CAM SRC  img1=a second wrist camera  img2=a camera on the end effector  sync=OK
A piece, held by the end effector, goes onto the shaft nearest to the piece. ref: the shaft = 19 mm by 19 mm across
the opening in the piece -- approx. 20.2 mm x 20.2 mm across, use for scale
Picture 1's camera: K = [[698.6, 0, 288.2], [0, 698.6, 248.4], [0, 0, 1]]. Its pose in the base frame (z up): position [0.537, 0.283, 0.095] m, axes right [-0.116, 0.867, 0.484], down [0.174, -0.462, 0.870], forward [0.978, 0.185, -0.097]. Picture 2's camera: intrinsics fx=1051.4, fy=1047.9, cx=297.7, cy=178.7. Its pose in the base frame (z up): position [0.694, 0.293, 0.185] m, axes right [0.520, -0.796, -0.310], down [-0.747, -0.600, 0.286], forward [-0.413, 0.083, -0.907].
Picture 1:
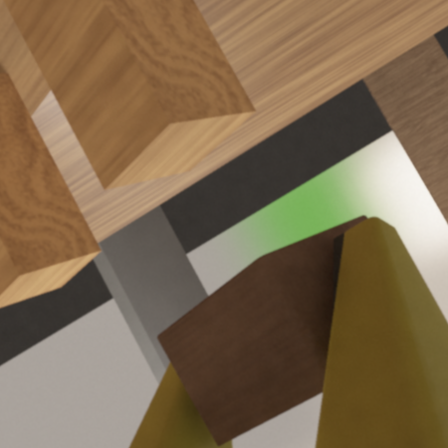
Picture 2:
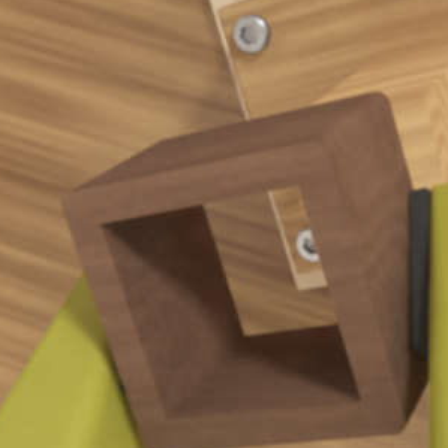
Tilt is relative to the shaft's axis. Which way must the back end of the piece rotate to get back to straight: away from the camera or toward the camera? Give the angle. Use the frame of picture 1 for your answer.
Away from the camera, 2°
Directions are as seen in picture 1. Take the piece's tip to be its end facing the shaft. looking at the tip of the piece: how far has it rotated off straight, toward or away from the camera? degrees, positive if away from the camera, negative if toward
+2°
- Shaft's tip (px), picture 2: [369, 184]
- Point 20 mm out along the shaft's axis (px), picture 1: [241, 260]
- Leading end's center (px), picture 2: [300, 238]
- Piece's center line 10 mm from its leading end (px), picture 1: [295, 330]
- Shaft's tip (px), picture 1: [181, 150]
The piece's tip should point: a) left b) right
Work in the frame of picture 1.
b
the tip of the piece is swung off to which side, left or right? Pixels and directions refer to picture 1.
left
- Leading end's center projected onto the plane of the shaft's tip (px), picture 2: [357, 176]
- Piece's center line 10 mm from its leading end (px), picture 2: [265, 273]
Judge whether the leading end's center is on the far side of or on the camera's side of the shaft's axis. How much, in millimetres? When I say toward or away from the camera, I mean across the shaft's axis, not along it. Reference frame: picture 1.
0.3 mm to the far side
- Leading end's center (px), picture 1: [262, 274]
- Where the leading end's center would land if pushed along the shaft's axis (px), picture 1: [191, 145]
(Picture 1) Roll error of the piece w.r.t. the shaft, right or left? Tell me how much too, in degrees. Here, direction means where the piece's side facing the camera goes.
0°
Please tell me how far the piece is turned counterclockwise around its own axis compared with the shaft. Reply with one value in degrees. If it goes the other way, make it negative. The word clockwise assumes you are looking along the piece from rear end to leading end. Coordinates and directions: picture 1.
0
